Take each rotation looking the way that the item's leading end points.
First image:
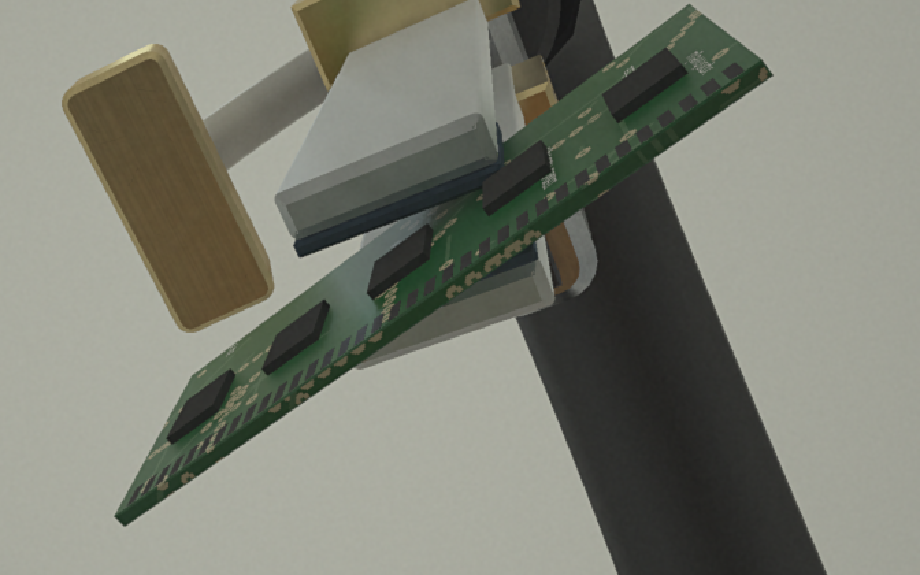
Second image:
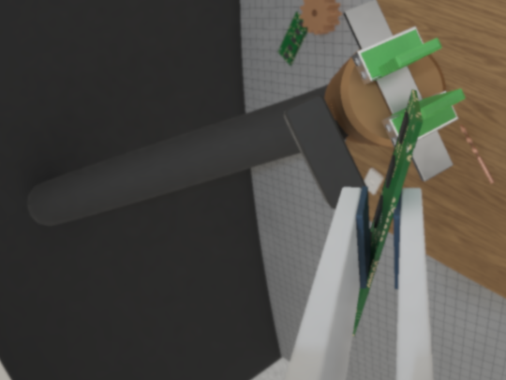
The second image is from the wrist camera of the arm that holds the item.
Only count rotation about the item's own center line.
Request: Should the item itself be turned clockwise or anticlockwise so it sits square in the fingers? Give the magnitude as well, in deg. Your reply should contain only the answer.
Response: Anticlockwise, 16°
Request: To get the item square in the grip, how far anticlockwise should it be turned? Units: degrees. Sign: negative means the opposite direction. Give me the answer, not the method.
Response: 16
